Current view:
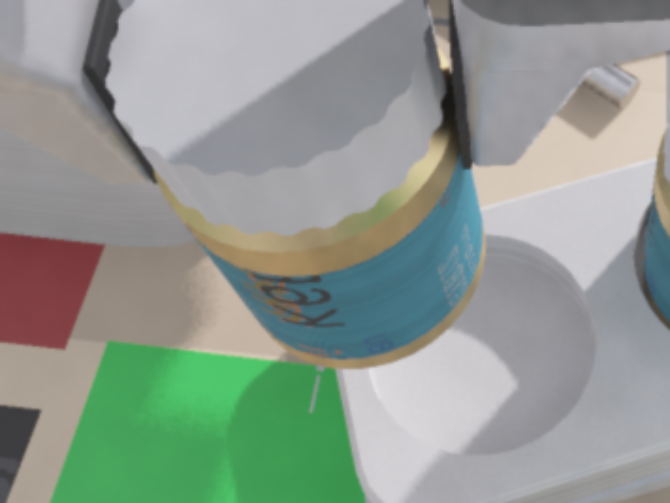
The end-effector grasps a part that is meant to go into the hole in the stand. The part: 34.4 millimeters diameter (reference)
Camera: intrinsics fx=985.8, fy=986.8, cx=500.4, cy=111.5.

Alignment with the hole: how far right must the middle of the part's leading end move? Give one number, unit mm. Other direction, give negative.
13.0
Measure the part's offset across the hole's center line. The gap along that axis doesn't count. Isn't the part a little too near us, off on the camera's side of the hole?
No
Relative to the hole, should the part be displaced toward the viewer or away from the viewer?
Toward the viewer
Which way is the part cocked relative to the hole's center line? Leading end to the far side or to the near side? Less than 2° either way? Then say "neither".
neither
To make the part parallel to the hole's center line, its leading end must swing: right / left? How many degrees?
Left, 1.2°
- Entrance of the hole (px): (480, 337)
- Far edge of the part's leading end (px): (344, 171)
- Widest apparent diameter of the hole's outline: 230 px
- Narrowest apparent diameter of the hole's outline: 217 px
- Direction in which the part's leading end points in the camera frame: [0.08, 0.55, 0.83]
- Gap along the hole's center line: 29.9 mm
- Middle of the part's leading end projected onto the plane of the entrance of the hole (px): (398, 335)
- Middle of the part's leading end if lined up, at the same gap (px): (464, 258)
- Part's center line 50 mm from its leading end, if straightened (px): (281, 37)
